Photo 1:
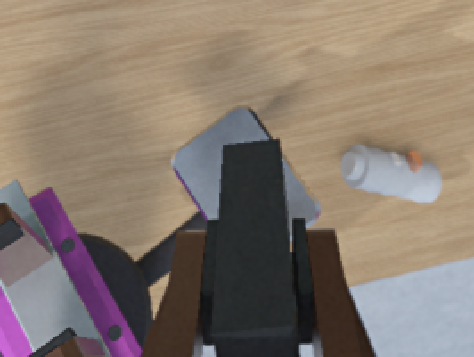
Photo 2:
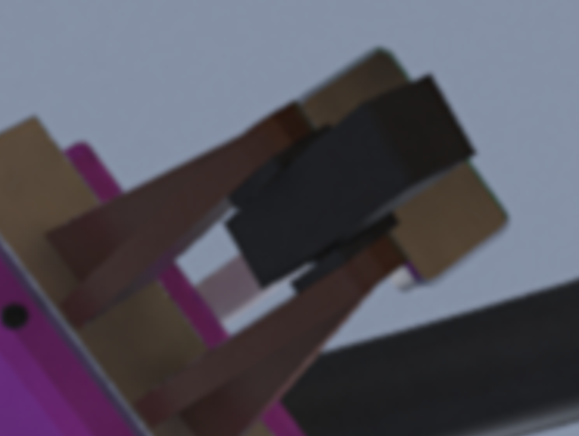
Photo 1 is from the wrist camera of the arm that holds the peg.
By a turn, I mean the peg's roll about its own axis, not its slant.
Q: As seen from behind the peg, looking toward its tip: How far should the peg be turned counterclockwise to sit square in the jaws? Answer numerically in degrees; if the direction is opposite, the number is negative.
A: -6
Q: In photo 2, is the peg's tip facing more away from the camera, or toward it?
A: toward
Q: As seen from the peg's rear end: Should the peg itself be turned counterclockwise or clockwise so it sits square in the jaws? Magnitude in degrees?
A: clockwise, 6 degrees
